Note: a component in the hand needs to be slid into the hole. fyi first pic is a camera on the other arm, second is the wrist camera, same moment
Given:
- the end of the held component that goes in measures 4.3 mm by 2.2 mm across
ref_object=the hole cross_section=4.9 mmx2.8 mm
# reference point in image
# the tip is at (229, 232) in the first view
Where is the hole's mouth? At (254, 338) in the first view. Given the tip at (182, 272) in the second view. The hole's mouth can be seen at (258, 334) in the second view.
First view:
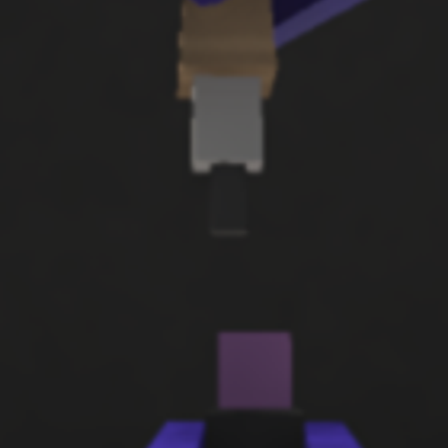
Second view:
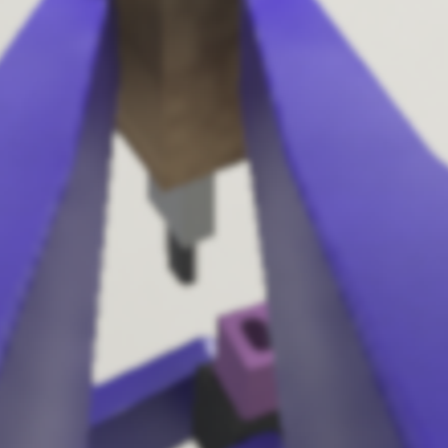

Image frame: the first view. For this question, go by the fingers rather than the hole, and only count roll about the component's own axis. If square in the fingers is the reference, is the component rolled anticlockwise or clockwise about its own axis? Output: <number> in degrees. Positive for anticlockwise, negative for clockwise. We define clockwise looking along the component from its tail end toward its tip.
27

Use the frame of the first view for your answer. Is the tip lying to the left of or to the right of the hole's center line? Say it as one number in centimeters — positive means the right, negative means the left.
-0.29

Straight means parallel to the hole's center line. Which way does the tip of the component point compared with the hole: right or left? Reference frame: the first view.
Right

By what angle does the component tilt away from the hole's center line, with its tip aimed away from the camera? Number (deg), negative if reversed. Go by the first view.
2

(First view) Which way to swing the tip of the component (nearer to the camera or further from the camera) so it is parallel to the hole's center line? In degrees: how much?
nearer, 2°

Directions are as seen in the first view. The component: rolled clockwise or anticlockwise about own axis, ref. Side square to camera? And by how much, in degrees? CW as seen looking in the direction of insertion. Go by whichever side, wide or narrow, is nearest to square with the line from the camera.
Can't tell exactly from this view: probably between 27° clockwise and 12° anticlockwise. A closer look or another angle would help.

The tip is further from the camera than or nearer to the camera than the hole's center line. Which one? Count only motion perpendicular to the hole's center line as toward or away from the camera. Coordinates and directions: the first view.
nearer

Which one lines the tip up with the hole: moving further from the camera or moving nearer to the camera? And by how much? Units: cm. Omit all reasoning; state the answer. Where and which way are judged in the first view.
further, 0.78 cm
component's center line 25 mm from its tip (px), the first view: (225, 28)
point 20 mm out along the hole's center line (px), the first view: (254, 175)
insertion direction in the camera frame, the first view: [0.00, 0.97, -0.24]
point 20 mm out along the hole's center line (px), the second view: (271, 202)
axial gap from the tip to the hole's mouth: 1.02 cm
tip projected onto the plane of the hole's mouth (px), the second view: (179, 336)
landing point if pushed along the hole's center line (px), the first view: (229, 321)

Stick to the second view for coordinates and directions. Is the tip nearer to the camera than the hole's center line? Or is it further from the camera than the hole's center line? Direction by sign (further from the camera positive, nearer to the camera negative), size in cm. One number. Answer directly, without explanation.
-0.11

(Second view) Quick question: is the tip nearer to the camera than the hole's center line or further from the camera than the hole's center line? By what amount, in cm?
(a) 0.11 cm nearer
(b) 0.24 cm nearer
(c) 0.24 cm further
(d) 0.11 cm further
a
